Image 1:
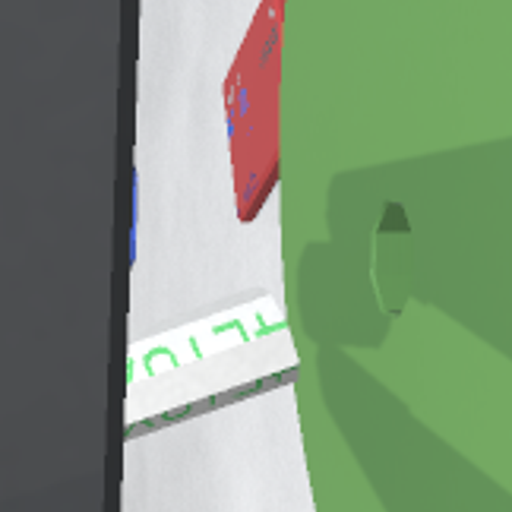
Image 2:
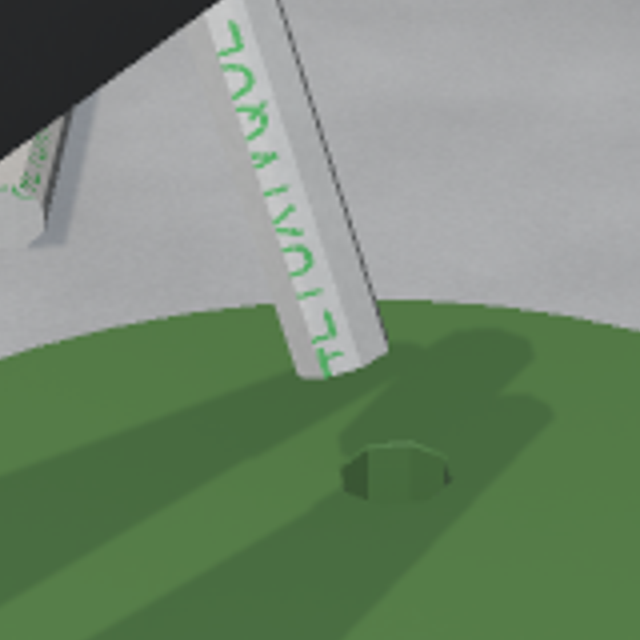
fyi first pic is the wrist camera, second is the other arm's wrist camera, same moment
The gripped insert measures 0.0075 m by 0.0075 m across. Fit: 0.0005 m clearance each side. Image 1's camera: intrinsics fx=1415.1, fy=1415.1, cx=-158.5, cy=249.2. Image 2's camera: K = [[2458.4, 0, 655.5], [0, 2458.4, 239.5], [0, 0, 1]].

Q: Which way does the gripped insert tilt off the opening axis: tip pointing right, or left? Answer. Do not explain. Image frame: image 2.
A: Right
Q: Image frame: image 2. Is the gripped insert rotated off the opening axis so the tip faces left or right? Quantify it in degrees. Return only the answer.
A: 16° right
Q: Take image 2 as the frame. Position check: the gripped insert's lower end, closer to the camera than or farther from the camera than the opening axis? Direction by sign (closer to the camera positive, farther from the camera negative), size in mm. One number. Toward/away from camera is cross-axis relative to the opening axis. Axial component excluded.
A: -5
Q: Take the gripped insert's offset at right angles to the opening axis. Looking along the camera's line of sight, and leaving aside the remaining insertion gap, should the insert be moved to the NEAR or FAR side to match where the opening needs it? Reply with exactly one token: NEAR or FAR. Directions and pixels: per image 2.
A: NEAR
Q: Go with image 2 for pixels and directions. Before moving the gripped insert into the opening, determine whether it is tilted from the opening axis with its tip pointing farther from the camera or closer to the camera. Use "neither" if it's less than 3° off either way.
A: Closer
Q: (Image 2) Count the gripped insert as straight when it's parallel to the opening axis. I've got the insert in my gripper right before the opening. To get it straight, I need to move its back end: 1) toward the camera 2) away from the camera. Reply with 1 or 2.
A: 1
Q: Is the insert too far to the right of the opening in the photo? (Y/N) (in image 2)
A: N
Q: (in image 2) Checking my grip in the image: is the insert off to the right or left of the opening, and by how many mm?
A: Left, 4 mm
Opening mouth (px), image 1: (391, 259)
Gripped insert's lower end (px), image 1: (278, 332)
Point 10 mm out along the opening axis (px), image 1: (262, 259)
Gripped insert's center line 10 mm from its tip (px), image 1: (159, 375)
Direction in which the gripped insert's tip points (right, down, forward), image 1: [0.94, -0.34, -0.05]
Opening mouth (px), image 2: (395, 472)
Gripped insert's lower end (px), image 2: (344, 357)
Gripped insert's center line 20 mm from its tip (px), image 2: (269, 128)
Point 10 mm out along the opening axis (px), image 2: (394, 367)
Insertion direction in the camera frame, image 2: [-0.04, 0.88, 0.47]
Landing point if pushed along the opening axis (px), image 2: (346, 443)
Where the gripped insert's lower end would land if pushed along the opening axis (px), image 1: (383, 332)
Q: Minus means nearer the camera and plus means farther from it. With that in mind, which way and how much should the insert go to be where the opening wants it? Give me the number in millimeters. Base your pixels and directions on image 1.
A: -2 mm
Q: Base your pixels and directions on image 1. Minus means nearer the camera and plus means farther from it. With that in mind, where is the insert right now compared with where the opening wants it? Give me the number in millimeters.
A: +2 mm
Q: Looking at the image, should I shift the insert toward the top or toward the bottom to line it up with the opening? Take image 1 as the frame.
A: Shift it toward the top of the image.
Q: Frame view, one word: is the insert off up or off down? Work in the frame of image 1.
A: down
